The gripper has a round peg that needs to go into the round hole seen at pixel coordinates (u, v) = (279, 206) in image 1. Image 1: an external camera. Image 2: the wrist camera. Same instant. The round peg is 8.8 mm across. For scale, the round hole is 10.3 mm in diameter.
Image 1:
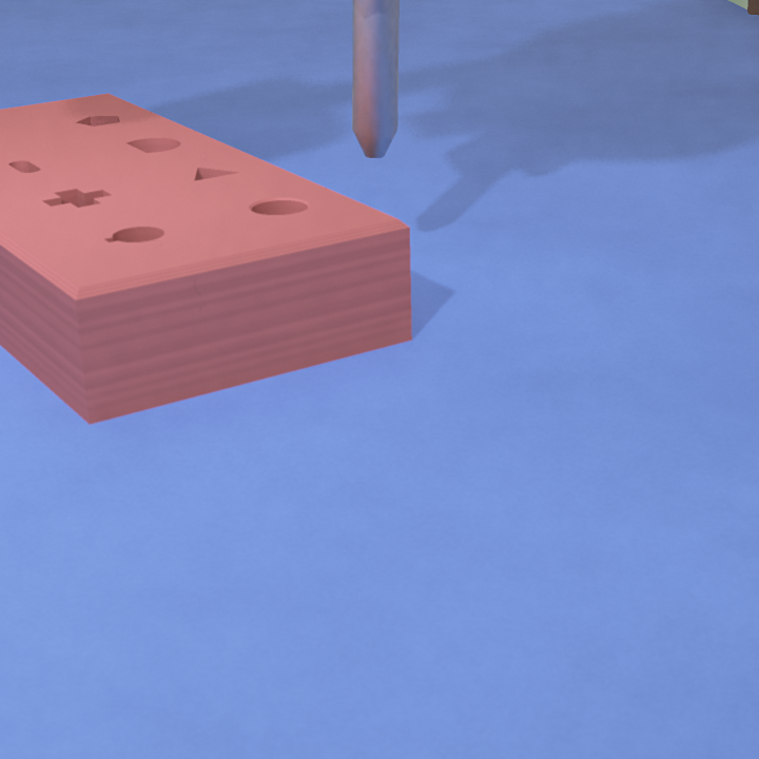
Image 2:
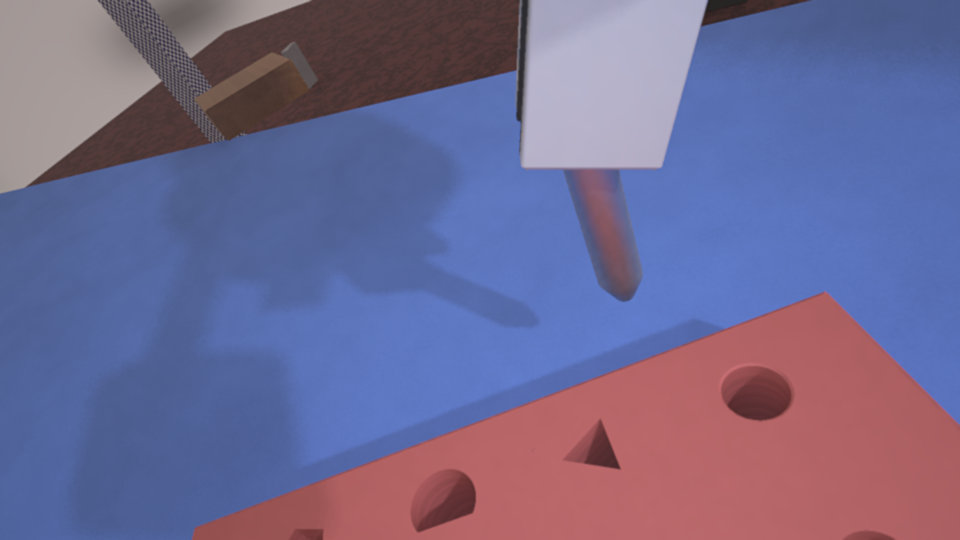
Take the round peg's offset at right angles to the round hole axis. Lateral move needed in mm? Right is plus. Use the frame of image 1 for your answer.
-18.2 mm
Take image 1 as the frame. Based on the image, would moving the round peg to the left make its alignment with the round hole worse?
No
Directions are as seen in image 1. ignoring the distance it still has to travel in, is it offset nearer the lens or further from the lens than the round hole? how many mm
further from the lens, 23.5 mm
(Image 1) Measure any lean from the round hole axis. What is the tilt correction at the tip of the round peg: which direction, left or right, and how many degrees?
Right, 2°
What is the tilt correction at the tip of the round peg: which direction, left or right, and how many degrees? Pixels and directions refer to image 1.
Right, 2°
